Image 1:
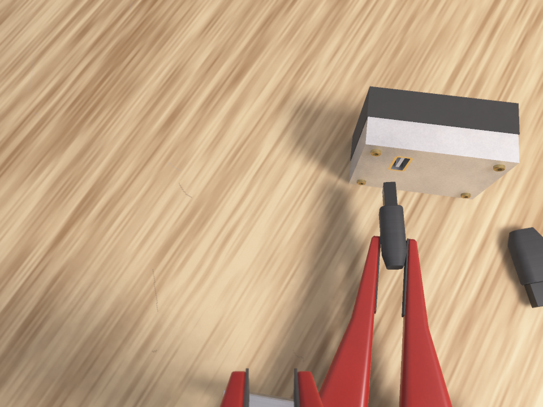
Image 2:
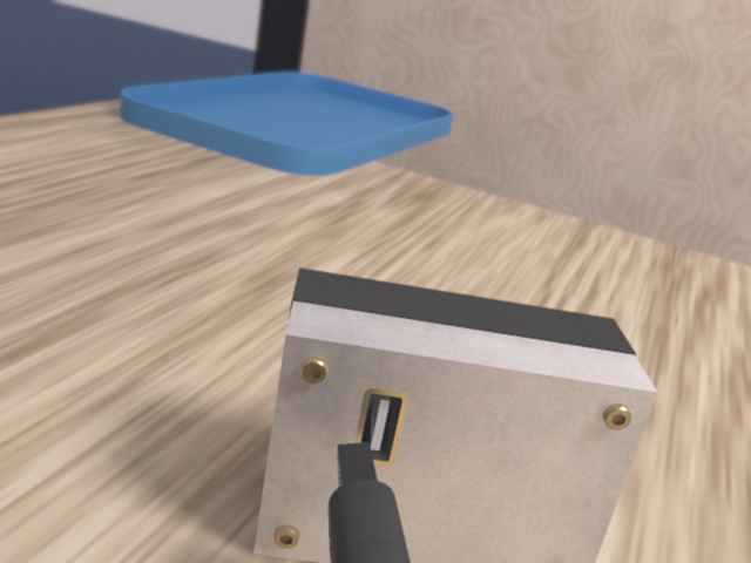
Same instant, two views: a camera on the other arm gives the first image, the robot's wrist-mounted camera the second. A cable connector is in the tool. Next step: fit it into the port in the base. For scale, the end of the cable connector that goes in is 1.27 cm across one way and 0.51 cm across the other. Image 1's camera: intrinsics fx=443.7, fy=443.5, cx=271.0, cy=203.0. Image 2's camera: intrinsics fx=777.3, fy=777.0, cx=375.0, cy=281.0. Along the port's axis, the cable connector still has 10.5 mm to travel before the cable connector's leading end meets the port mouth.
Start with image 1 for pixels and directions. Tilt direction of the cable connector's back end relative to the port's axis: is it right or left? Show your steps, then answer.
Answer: Tip at [388, 186]
30 mm back along its center line: [394, 253]
If it were straight, that would be at [384, 252]
The difference has a component of 9.7 px right
At about 2.46 px/mm, that's 9.7 / 2.46 = 3.9 mm
Its back end leans asin(3.9 / 30) = 7° that way, so its tip points left
So: Right
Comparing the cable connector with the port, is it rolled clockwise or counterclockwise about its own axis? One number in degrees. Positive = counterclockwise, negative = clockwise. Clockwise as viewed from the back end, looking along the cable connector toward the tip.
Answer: 10
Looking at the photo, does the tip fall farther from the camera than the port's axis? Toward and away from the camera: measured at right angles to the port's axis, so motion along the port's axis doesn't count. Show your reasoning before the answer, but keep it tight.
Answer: Image 1: tip at [388, 186], port at [400, 164]
Image 2: tip at [353, 475], port at [380, 428]
Let g be the gap along the axis, d the offset away from image 1's camera, and s the offset to the right in image 1
s ≈ -4.3 mm
In image 1 it looks 10.2 mm out along the axis: 0.91 g + 0.42 d = 10.2
In image 2 it looks 7.3 mm out along the axis: 0.56 g + 0.83 d - 0.03 s = 7.3
Solving: g = 10.5 mm, d = 1.6 mm
So: Yes
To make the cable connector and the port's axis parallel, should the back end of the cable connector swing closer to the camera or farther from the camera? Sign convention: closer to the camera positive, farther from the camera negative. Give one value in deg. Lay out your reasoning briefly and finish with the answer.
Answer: If it were straight, the cable connector would be seen about 68° from end-on
It's seen about 70° from end-on
Its back end leans 70 - 68 = 2° farther from the camera, so its tip points closer to the camera
So: 2
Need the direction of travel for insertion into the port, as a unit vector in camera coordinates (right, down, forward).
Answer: [0.14, -0.94, 0.31]
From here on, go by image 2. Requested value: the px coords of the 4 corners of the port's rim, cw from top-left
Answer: [370, 392], [403, 397], [389, 462], [357, 457]
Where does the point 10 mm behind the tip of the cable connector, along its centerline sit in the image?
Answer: [361, 518]
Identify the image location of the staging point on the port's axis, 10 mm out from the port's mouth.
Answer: [380, 463]
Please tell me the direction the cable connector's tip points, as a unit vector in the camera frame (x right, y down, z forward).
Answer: [-0.13, -0.42, 0.90]
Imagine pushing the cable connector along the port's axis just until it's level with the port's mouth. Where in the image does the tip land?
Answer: [355, 437]
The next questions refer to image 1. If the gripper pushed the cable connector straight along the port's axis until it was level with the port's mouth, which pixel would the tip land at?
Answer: [390, 165]
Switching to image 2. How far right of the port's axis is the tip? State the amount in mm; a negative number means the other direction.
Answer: -4.2
